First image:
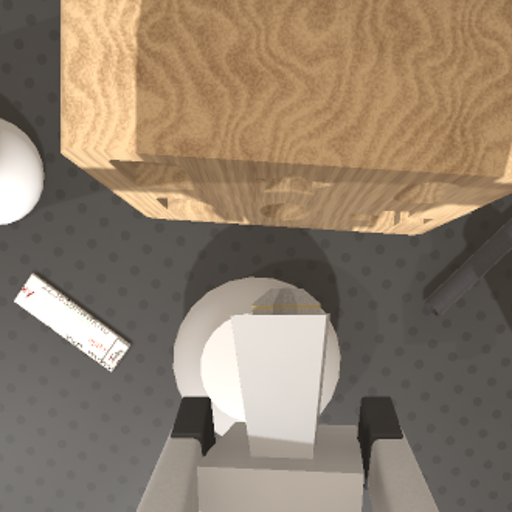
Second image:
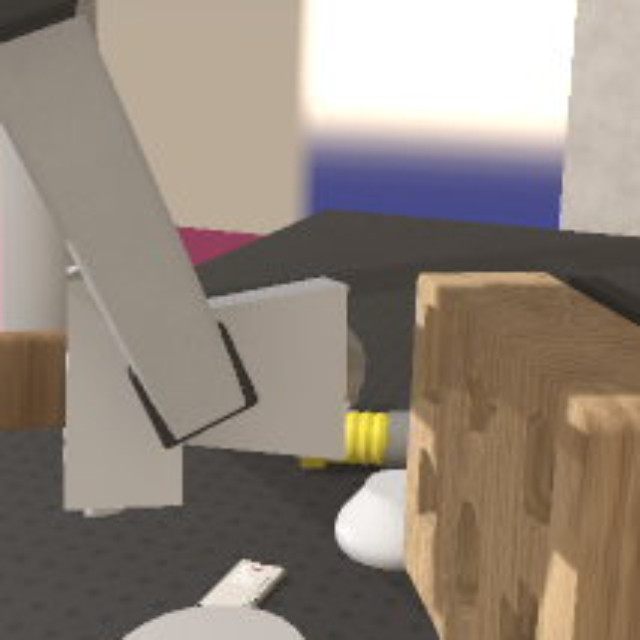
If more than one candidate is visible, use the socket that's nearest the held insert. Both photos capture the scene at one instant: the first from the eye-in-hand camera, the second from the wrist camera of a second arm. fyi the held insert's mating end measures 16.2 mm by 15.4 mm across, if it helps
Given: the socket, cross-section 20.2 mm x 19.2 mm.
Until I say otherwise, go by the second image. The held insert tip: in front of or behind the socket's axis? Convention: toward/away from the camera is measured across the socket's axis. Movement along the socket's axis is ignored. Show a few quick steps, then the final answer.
The second image: leading end at (361, 362), socket at (477, 406)
The first image: leading end at (286, 288), socket at (290, 185)
Let g be the gap along the axis, d the offset away from the second image's camera, and s the offset downward in the second image
s ≈ -10.2 mm
In the second image it looks 23.5 mm out along the axis: 0.95 g + 0.33 d + 0.01 s = 23.5
In the first image it looks 0.7 mm across the axis (right is positive): -0.95 d + 0.31 s = 0.7
Solving: g = 26.3 mm, d = -4.1 mm
Final answer: In front
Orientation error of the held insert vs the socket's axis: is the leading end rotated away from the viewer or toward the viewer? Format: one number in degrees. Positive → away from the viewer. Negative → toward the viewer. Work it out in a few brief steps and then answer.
If it were straight, the held insert would be seen about 78° from end-on
It's seen about 73° from end-on
Its tail end leans 78 - 73 = 5° toward the viewer, so its leading end points away from the viewer
Final answer: +5
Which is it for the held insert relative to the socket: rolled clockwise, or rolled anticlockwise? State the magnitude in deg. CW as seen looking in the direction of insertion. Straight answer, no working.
9° anticlockwise
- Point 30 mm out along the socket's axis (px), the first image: (282, 304)
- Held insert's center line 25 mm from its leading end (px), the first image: (287, 391)
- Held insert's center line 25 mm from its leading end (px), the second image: (240, 369)
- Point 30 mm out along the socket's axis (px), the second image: (341, 413)
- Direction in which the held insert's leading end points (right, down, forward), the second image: [0.93, 0.01, 0.37]
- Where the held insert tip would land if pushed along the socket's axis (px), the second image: (480, 358)
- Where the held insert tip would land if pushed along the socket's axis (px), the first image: (294, 173)
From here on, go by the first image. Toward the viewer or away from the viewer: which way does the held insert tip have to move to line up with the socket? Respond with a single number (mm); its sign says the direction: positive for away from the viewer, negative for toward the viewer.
+11.0
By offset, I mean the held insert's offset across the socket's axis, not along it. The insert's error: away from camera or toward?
Toward the camera.
